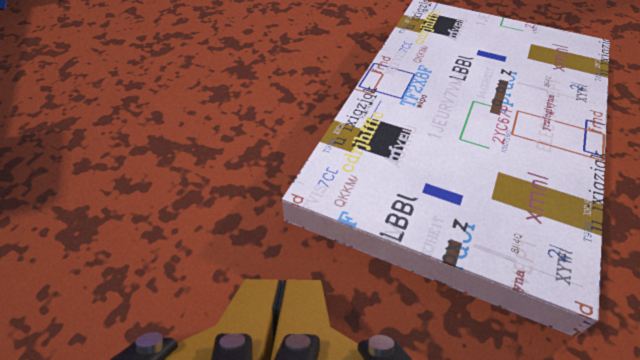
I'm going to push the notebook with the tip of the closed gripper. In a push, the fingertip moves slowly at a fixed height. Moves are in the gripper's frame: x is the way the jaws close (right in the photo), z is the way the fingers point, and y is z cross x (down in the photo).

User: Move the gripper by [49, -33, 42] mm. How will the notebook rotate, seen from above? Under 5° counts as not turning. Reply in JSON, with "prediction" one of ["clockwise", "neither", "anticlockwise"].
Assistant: {"prediction": "neither"}

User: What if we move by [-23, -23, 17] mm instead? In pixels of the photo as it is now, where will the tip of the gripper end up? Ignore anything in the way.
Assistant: [206, 198]

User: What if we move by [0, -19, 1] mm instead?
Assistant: [282, 231]

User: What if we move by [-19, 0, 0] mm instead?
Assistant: [209, 301]
